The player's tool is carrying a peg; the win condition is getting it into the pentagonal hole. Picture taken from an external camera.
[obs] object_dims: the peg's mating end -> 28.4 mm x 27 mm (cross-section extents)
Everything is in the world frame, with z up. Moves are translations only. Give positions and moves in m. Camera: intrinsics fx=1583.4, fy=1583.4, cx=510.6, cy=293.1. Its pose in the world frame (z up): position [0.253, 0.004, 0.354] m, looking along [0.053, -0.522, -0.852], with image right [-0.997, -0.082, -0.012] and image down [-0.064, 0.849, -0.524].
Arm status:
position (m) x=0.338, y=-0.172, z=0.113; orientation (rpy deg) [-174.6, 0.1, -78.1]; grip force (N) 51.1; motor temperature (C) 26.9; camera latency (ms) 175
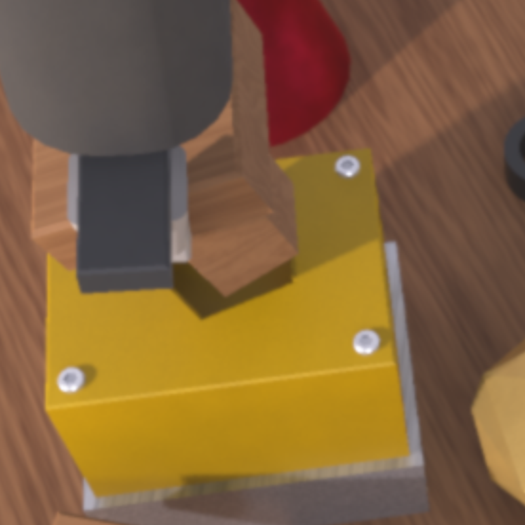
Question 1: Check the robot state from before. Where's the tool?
x=0.338, y=-0.172, z=0.113
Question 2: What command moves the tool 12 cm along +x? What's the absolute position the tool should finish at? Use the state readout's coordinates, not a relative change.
x=0.458, y=-0.172, z=0.113
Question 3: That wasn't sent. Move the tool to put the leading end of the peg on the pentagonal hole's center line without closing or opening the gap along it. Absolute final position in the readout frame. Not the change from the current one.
x=0.343, y=-0.173, z=0.113
